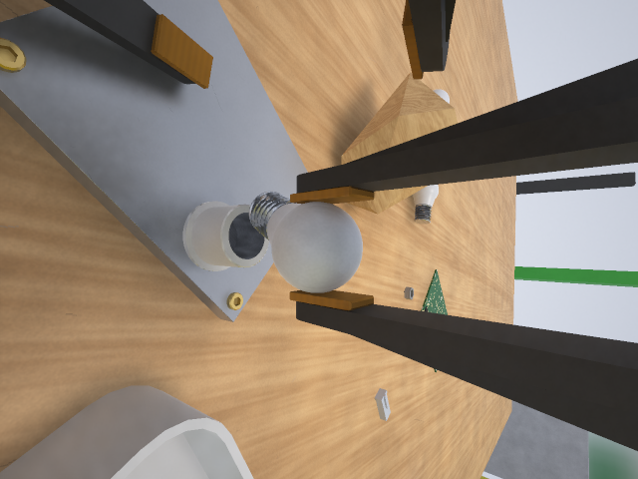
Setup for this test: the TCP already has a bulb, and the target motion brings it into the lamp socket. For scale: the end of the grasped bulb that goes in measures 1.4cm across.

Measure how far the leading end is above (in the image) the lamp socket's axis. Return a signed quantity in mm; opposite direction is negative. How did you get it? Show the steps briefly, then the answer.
Leading end at (268, 211), lamp socket at (247, 235)
Gap along the axis ≈ 3.6 mm
Pushed straight in, it lands at (260, 211)
Its miss has a component of 23.6 px toward the top of the picture
Scale that way ≈ 3.13 px/mm
Offset = 23.6 / 3.13 = 7.5 mm
Answer: 7.5
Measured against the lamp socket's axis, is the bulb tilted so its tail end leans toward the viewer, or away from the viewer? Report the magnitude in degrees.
Toward, 19 degrees
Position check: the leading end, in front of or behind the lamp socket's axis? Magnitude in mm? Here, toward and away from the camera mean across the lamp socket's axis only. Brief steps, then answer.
Leading end at (268, 211), lamp socket at (247, 235)
Gap along the axis ≈ 3.6 mm
Pushed straight in, it lands at (260, 211)
Its miss has a component of 13.8 px away from the viewer
Scale that way ≈ 2.35 px/mm
Offset = 13.8 / 2.35 = 5.9 mm
Answer: Behind, 5.9 mm
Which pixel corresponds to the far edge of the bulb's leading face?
(286, 213)
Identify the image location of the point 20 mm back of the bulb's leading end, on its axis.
(299, 234)
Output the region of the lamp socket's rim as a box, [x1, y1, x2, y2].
[228, 212, 264, 259]
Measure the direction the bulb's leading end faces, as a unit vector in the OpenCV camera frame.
[-0.55, -0.38, 0.74]
